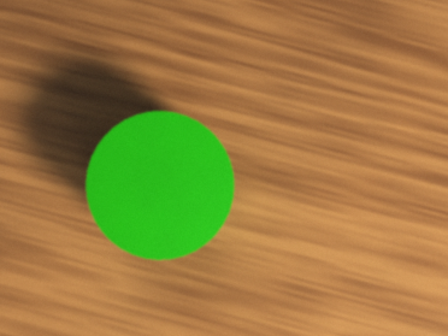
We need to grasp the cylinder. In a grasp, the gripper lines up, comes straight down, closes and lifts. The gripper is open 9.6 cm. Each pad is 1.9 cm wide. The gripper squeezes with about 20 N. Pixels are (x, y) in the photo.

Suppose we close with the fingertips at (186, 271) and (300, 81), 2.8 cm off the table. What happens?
A finger catches its edge, and pushes it aside.
